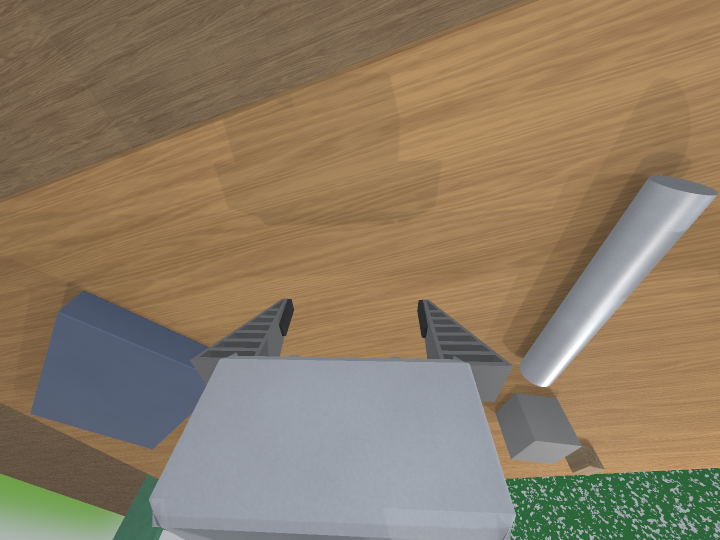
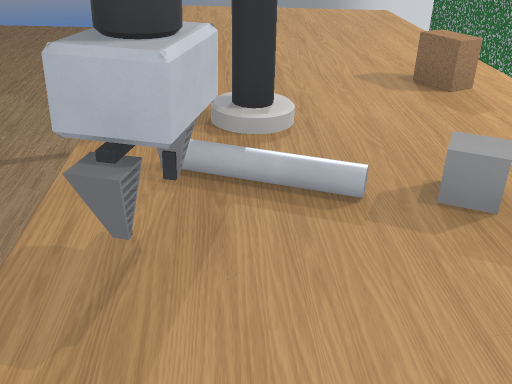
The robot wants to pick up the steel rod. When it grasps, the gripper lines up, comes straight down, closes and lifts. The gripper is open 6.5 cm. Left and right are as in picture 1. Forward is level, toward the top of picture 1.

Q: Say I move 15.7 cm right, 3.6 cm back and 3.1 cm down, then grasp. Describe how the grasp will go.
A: It slips out of the fingers as they lift.
